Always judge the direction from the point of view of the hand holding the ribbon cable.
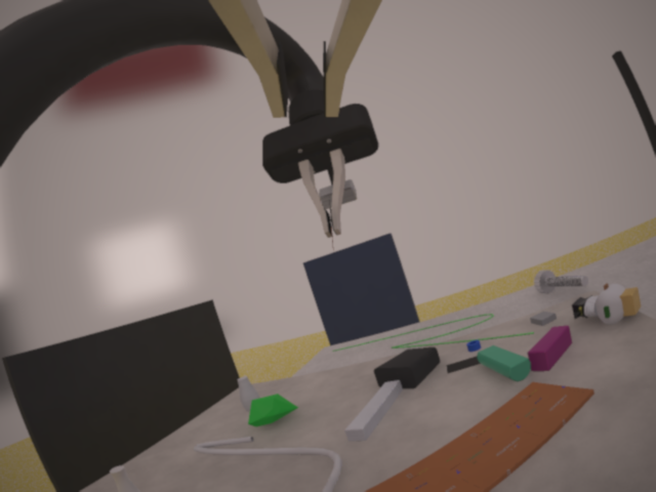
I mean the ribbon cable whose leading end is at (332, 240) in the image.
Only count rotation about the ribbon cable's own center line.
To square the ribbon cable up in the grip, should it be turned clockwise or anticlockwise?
Clockwise
